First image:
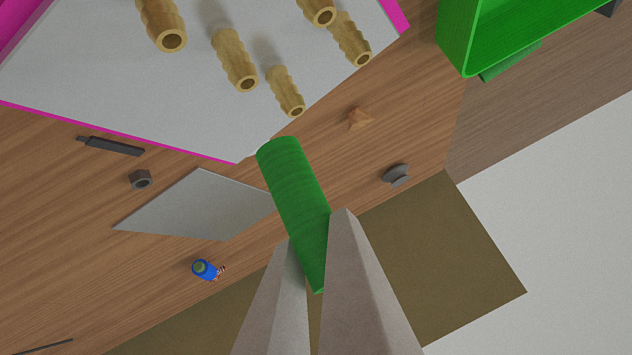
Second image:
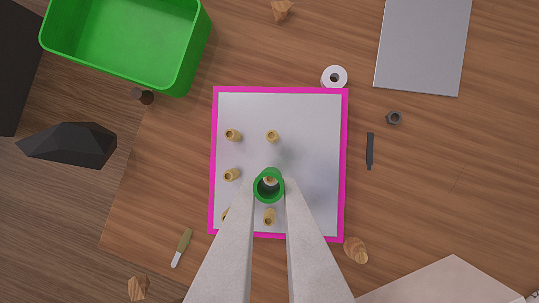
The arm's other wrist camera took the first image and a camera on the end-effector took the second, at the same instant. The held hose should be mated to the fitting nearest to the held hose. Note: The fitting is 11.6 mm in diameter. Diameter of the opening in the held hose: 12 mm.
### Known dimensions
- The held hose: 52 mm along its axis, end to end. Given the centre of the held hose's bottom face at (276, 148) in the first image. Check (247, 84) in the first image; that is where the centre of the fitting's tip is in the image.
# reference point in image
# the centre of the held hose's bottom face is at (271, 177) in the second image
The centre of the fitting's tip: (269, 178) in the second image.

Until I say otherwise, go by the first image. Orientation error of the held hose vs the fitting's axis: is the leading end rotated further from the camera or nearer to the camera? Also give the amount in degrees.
nearer, 1.2 degrees
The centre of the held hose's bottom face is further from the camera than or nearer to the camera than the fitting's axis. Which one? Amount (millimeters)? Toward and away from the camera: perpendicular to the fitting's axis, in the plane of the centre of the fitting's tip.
further, 4 mm
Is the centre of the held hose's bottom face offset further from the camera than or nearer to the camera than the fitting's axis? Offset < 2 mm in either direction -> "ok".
further
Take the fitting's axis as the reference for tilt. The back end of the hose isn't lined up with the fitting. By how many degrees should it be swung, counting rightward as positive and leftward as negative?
+2.2°
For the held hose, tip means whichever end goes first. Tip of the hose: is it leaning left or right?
Right.
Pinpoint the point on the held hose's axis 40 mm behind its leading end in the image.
(322, 249)
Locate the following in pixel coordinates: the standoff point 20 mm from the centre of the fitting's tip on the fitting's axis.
(268, 125)
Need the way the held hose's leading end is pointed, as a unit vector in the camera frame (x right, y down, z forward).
[-0.41, -0.85, 0.34]
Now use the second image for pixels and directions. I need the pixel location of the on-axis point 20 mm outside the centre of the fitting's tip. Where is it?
(267, 181)
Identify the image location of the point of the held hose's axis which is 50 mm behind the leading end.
(268, 187)
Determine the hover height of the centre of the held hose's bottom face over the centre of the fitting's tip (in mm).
27 mm
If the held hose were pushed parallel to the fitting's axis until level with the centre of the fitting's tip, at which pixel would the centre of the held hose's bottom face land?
(273, 174)
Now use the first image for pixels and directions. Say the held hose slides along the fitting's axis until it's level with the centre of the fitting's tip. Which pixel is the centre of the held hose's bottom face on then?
(247, 91)
